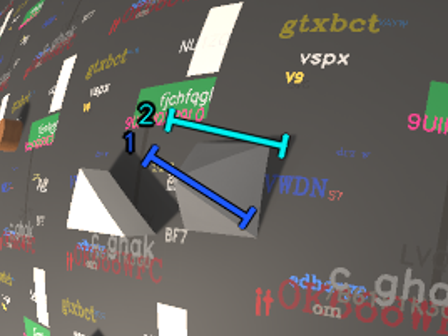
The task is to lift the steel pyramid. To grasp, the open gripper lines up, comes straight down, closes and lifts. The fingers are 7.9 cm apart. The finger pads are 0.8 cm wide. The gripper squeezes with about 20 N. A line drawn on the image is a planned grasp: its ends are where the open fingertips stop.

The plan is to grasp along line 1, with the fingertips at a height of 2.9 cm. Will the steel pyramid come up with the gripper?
No
